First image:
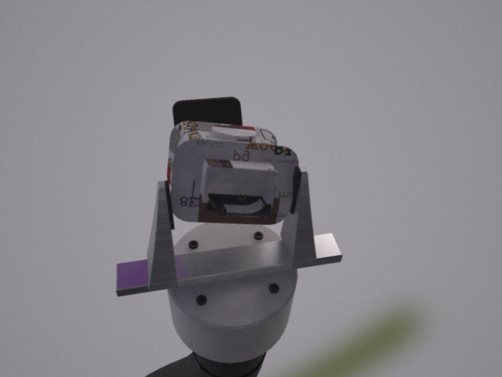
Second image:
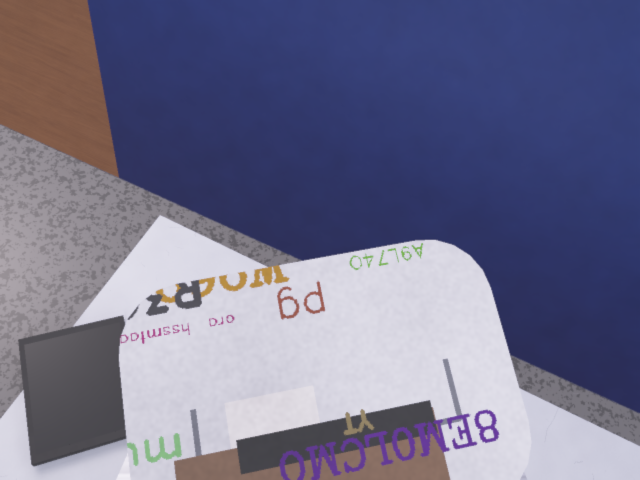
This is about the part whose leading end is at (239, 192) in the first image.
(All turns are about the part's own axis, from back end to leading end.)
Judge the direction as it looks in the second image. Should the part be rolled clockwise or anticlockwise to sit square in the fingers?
Clockwise

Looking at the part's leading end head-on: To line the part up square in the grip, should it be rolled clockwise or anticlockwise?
Anticlockwise
